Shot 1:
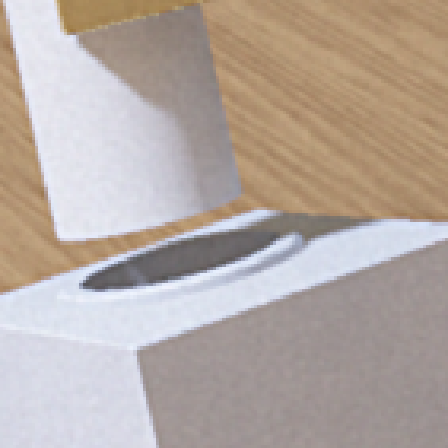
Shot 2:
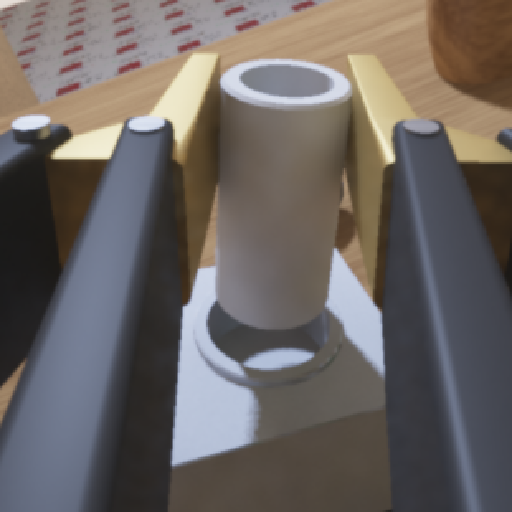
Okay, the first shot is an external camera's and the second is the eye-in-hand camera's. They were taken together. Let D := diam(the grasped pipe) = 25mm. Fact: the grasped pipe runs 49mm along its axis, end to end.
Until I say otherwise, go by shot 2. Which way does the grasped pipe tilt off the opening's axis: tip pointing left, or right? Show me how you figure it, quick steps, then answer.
Tip at (271, 287)
30 mm back along its center line: (280, 167)
If it were straight, that would be at (275, 166)
The difference has a component of 4.9 px right
At about 4.99 px/mm, that's 4.9 / 4.99 = 1.0 mm
Its rear end leans asin(1.0 / 30) = 2° that way, so its tip points left
Final answer: left
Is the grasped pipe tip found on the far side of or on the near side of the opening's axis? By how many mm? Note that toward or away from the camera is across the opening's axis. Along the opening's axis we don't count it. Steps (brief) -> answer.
Shot 2: tip at (271, 287), opening at (268, 319)
Shot 1: tip at (150, 214), opening at (180, 260)
Let g be the gap along the axis, d the offset away from shot 2's camera, and s the offset to the right in shot 2
s ≈ 0.4 mm
In shot 2 it looks 6.7 mm out along the axis: 0.74 g + 0.68 d = 6.7
In shot 1 it looks -2.4 mm across the axis (right is positive): -0.99 d - 0.1 s = -2.4
Solving: g = 6.9 mm, d = 2.4 mm
Final answer: far side, 2.4 mm
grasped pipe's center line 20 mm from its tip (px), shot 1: (118, 68)
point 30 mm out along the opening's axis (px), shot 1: (130, 42)
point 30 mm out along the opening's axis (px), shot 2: (272, 202)
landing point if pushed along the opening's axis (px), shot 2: (270, 312)
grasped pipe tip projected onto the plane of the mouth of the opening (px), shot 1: (162, 264)
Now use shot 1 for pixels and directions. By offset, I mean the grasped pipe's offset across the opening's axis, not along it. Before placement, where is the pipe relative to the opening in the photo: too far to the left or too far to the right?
It's too far to the left.
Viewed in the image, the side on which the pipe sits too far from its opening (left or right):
Left
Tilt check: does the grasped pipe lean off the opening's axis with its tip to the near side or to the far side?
near side
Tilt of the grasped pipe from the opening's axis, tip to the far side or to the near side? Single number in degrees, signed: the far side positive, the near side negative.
-2
